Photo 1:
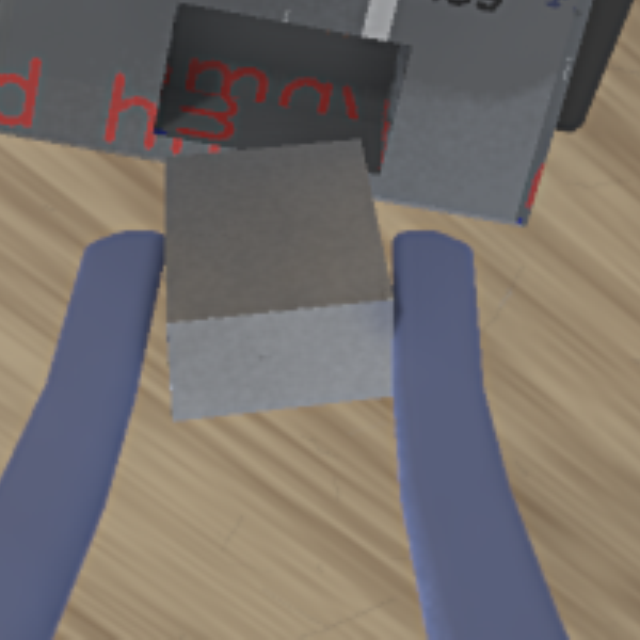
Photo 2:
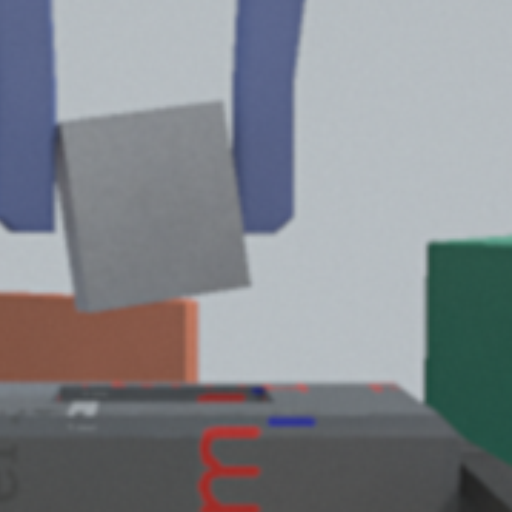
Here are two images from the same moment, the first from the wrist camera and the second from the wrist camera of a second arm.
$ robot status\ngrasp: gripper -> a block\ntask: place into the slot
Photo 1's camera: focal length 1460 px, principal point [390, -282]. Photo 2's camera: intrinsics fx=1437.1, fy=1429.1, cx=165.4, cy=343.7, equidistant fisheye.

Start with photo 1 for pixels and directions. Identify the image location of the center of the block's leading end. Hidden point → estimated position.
[265, 192]
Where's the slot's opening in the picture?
[280, 90]
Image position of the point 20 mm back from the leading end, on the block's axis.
[280, 343]
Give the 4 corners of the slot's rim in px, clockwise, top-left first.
[177, 2], [412, 45], [379, 175], [152, 134]
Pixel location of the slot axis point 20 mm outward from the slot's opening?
[266, 212]
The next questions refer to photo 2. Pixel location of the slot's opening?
[162, 393]
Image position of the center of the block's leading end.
[162, 298]
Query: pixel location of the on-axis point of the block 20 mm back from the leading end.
[136, 132]
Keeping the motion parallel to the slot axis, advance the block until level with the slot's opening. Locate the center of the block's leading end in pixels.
[162, 388]
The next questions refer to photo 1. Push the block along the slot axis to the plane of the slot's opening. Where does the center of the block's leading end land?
[272, 129]
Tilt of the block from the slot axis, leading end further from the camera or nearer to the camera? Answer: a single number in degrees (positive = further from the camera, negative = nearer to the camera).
-1
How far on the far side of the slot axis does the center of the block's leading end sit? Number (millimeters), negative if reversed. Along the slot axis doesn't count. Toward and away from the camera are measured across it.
+4.8
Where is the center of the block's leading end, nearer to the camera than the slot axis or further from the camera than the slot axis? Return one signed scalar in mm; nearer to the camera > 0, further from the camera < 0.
-4.8
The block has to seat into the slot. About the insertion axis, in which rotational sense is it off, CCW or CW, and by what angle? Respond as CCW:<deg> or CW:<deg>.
CCW:12
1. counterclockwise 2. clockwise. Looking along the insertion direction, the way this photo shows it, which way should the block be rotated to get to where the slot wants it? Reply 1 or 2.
2
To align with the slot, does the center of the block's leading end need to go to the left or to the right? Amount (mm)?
Right, 0.4 mm
